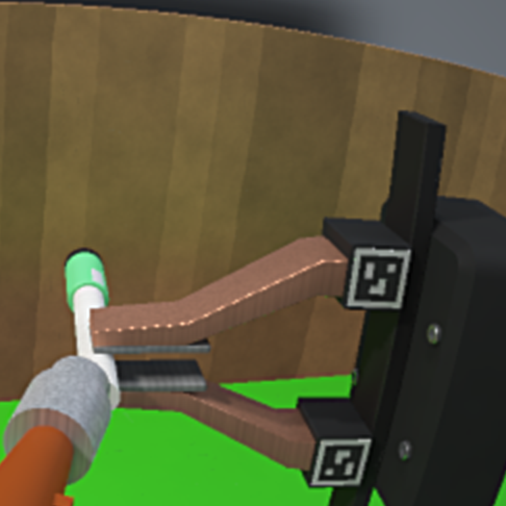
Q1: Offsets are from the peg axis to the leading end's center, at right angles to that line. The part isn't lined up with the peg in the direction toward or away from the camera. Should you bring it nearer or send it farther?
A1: Farther
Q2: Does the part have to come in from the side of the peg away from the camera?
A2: No
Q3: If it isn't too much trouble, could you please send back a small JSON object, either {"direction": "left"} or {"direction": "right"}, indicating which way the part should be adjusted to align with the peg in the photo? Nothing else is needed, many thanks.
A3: {"direction": "right"}
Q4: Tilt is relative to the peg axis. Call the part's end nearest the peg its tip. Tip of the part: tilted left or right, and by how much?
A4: Right by 15°
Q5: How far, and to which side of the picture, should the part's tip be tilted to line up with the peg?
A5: 15° to the left
